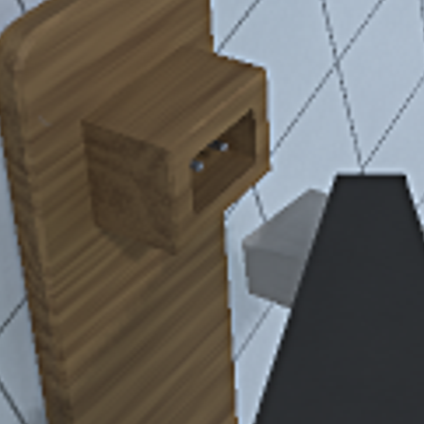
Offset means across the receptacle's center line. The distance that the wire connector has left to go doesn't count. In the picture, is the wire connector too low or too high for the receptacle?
It's too low in the picture.

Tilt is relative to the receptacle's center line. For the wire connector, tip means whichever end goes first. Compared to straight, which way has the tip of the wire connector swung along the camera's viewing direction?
Away from the camera
